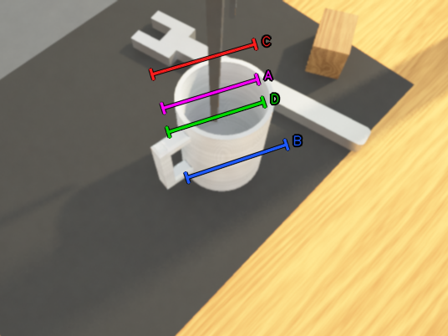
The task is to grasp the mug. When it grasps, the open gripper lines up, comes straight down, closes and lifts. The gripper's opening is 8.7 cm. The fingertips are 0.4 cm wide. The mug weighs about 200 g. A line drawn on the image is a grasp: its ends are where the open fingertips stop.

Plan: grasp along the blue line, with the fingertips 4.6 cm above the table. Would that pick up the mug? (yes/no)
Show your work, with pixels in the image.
Open fingertips: (187, 177) and (286, 144)
Way in: clear.
The fingers overlap it by 4.2 cm from their tips.
They meet a corner or a slope.
That's too steep for friction to hold.
Answer: no
